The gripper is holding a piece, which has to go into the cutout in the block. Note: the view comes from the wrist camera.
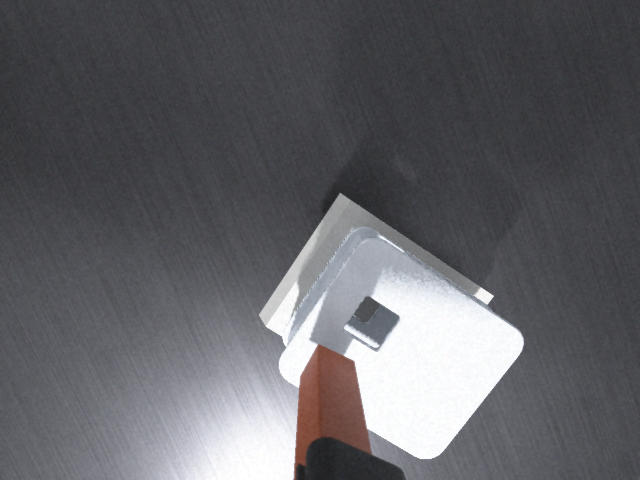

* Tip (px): (327, 369)
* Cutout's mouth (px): (372, 323)
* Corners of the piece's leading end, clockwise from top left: (318, 342), (355, 360), (336, 394), (298, 377)
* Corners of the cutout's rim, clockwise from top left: (367, 295), (402, 317), (377, 351), (342, 330)
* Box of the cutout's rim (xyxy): [342, 295, 402, 351]
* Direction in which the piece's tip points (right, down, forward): [-0.01, -0.23, 0.97]
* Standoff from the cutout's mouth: 6.4 mm
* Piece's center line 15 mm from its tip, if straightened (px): (331, 405)
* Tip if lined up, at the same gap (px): (377, 334)
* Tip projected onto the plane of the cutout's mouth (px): (325, 356)
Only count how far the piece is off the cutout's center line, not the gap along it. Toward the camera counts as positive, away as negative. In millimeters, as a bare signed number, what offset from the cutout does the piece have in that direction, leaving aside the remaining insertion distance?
-5.3
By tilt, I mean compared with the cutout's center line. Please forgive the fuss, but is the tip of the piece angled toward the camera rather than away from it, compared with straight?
Yes
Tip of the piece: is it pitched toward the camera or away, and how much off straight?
Toward, 2°
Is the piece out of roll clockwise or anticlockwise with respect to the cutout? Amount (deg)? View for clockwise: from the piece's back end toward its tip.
6° anticlockwise
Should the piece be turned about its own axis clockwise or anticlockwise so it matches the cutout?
Clockwise
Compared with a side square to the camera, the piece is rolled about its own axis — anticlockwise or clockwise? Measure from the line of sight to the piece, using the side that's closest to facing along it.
Clockwise
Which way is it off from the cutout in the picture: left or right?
Left
